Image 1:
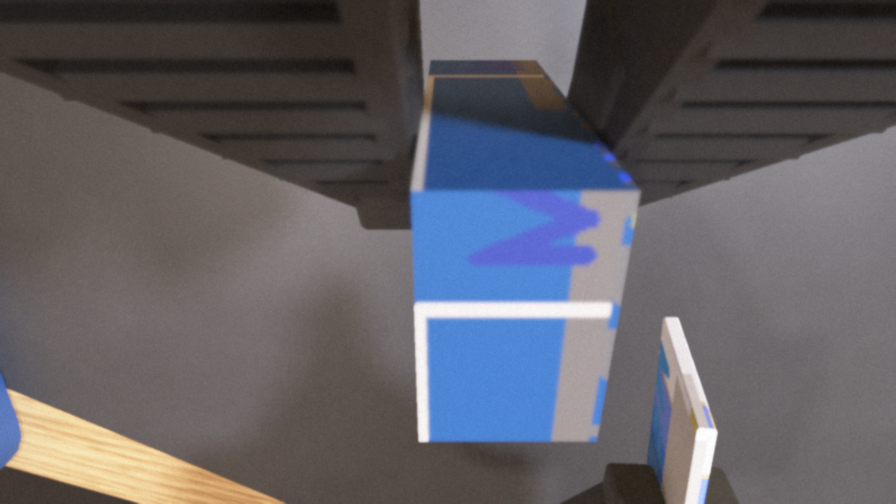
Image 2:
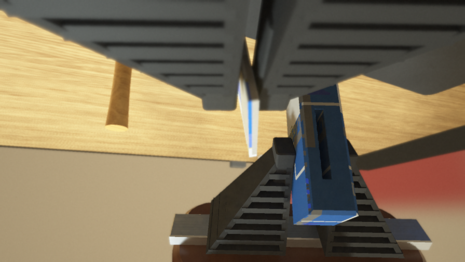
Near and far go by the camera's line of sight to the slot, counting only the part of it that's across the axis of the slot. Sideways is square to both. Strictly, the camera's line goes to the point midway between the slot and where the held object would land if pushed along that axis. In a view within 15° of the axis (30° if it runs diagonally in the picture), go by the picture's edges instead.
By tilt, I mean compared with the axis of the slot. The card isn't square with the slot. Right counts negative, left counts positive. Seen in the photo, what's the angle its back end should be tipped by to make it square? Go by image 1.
5°
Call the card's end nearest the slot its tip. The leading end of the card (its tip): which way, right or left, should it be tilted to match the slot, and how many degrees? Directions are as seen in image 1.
Right, 5°
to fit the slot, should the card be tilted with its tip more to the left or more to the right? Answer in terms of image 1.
right
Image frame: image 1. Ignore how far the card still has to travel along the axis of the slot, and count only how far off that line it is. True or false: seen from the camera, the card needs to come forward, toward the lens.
True
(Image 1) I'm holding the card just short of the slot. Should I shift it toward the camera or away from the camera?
I should shift it toward the camera.
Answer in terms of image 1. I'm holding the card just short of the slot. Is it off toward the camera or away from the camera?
It's off away from the camera.
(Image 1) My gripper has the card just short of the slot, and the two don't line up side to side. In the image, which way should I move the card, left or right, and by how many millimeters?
Left, 24.2 mm
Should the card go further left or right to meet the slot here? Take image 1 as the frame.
left
